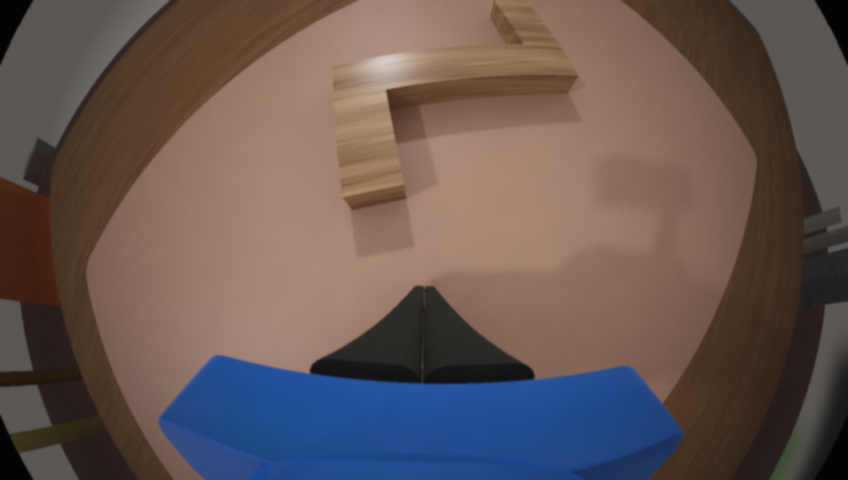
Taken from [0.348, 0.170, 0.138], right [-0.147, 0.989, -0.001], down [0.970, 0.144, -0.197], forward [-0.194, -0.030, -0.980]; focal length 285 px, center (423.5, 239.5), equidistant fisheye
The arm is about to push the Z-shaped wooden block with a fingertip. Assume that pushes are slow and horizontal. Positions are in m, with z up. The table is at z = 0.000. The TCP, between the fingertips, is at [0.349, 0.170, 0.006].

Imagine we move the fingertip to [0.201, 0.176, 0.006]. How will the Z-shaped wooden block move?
It slides along with almost no turn.
